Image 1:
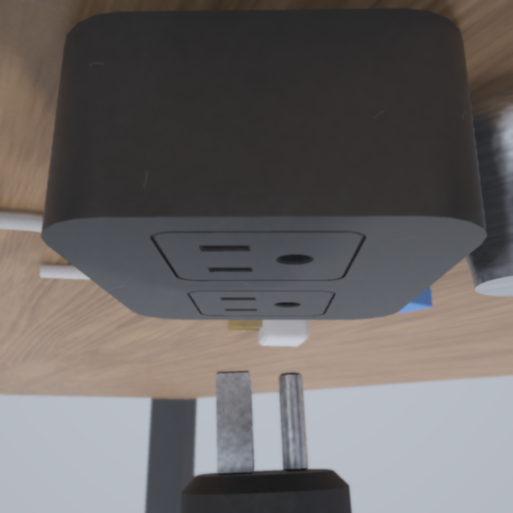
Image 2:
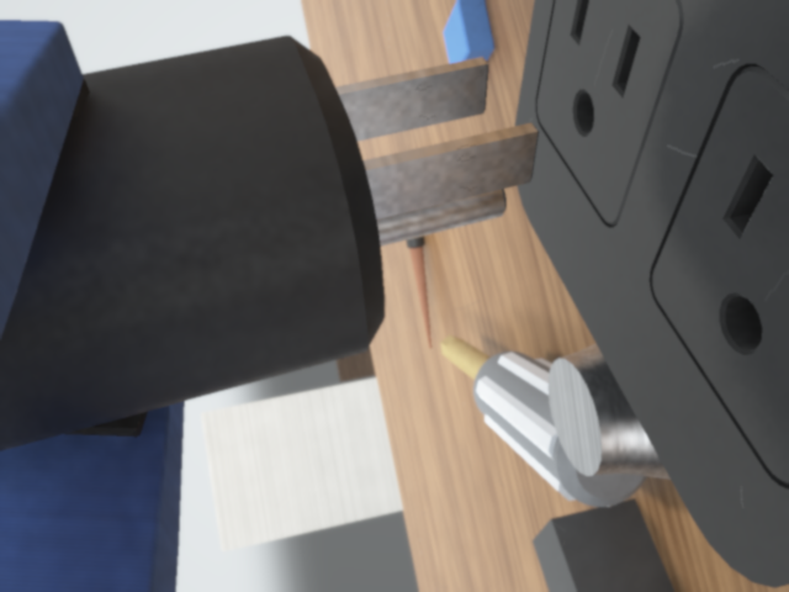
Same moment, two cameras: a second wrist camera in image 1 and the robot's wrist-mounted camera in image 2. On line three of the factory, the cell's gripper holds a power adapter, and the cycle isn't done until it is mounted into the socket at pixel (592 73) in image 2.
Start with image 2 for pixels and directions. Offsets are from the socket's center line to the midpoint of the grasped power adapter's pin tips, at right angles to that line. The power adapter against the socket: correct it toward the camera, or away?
away
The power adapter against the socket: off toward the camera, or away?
toward the camera
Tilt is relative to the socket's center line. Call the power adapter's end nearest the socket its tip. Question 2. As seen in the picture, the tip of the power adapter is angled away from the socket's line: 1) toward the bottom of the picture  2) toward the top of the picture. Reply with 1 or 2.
2
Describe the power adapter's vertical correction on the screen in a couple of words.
Move it up
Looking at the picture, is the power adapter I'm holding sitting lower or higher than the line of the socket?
lower
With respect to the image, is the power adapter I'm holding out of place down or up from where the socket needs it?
down
